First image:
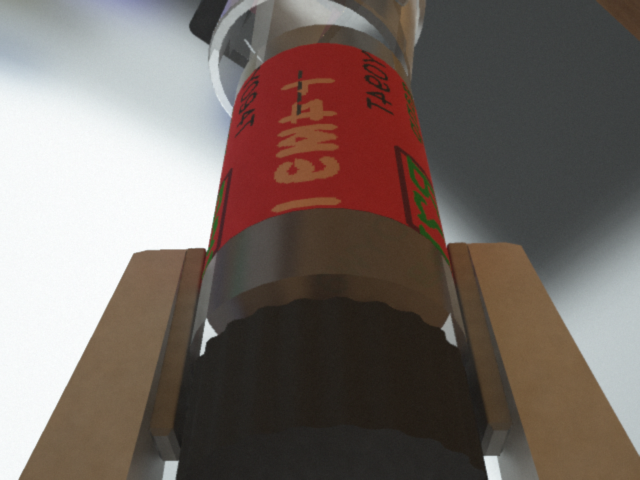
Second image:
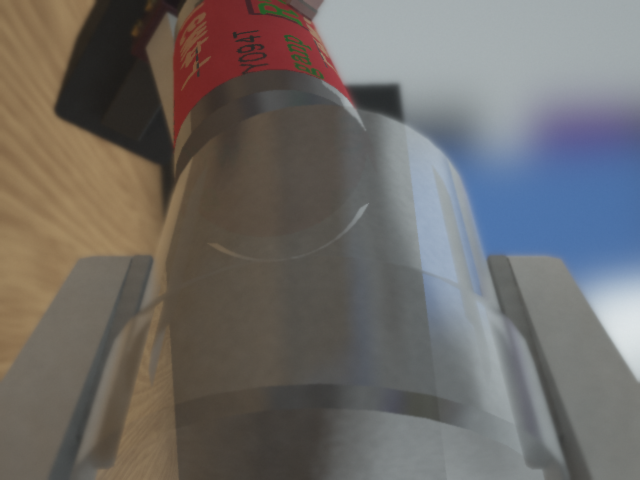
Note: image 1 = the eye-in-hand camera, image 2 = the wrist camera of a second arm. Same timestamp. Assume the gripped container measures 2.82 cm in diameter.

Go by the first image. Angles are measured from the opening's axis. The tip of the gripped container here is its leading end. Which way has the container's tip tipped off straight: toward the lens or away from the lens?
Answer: Away from the lens, by 8°.
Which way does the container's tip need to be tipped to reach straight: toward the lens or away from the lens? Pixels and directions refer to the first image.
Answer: Toward the lens, by 8°.
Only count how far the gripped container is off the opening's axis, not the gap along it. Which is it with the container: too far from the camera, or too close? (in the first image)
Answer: Too close to the camera, 4 mm.
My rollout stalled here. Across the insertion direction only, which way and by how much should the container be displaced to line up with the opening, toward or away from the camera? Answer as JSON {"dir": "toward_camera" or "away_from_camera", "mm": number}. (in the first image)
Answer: {"dir": "away_from_camera", "mm": 4}
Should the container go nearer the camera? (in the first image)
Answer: No
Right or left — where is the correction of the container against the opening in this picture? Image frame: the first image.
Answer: Left
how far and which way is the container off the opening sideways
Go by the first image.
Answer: 3 mm right
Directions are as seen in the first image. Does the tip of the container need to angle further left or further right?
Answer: Further right
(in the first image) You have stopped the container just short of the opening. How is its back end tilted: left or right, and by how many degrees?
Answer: Right, 7°
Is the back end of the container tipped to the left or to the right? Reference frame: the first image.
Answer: right
